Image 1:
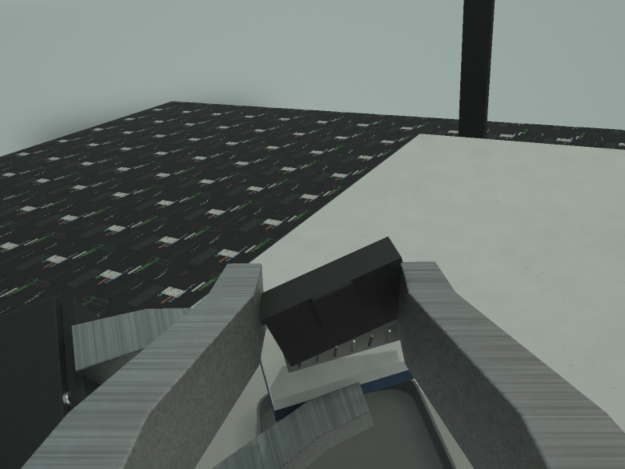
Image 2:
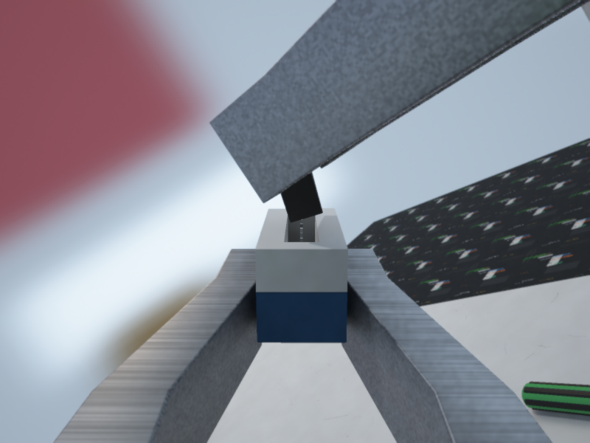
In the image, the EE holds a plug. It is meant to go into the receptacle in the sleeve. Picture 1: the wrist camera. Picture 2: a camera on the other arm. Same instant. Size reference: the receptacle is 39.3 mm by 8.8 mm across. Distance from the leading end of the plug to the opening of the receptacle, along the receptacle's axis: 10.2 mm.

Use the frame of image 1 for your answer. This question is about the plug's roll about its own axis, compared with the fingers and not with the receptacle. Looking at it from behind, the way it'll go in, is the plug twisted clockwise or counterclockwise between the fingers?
counterclockwise
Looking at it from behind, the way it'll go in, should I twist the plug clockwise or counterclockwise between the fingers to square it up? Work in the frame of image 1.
clockwise
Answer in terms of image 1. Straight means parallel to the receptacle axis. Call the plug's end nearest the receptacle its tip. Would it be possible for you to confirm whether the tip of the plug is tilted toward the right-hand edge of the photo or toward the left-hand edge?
It is tilted toward the right-hand edge.
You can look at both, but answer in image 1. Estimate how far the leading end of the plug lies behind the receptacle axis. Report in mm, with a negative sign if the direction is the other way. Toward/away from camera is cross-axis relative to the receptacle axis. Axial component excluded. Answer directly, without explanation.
0.0
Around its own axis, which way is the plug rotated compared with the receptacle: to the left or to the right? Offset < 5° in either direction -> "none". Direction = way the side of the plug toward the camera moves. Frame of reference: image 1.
none
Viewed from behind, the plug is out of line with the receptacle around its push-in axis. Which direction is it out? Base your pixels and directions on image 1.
Counterclockwise
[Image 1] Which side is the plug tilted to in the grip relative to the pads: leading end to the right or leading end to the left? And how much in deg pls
Right, 14.7°
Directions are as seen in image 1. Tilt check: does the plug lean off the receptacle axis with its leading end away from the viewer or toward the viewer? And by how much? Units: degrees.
Toward, 8.3°
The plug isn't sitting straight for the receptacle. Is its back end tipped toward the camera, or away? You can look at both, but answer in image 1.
Away
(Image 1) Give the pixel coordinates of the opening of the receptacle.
(345, 341)
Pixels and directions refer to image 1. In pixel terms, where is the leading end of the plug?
(347, 328)
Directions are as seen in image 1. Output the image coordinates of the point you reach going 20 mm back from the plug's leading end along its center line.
(330, 287)
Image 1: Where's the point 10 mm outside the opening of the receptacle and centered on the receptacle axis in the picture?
(347, 329)
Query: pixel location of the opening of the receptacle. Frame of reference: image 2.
(301, 225)
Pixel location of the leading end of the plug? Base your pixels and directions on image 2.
(301, 189)
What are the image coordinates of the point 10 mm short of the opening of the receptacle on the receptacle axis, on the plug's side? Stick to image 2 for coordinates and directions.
(301, 190)
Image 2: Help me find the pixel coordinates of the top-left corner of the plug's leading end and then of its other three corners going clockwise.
(284, 171), (309, 163), (323, 213), (290, 223)
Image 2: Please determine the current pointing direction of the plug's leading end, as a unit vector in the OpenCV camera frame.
[0.29, 0.86, 0.41]
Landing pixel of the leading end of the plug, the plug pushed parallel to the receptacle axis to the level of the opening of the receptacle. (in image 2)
(301, 225)
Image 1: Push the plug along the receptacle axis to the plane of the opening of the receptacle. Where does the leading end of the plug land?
(345, 341)
